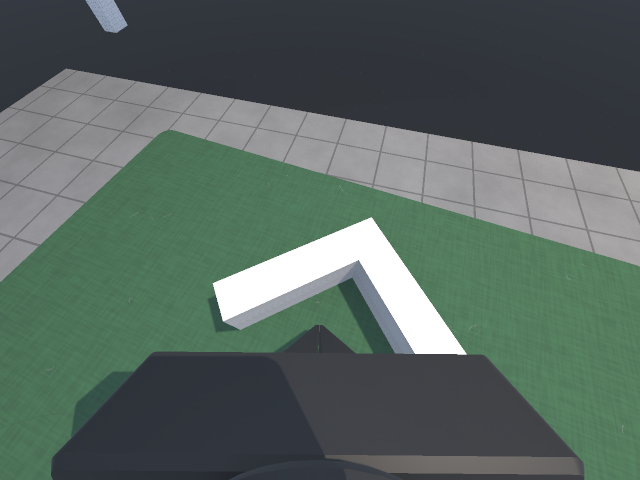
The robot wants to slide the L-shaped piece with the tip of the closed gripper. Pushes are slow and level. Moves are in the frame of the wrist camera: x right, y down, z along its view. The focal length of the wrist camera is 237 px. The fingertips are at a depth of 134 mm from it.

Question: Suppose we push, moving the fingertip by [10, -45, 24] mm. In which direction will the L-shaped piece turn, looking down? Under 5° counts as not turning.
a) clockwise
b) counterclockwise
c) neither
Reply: a

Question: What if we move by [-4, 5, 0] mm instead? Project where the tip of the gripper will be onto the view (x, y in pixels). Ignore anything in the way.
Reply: [312, 335]
